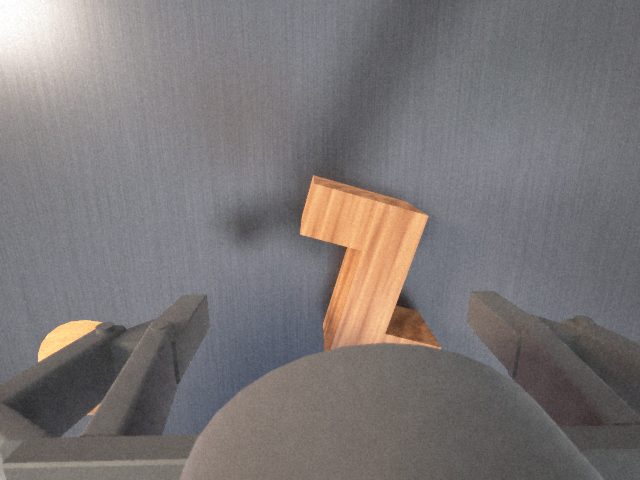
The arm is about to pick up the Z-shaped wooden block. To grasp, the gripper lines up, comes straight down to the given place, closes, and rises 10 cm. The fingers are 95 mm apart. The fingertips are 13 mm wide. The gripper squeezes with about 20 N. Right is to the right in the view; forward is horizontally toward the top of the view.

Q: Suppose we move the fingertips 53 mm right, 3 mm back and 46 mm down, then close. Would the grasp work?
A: No

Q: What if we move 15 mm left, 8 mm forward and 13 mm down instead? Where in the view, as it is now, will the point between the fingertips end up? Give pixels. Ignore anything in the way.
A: [299, 276]

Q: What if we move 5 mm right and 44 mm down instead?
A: [342, 268]

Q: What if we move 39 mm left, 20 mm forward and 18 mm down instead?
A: [237, 244]
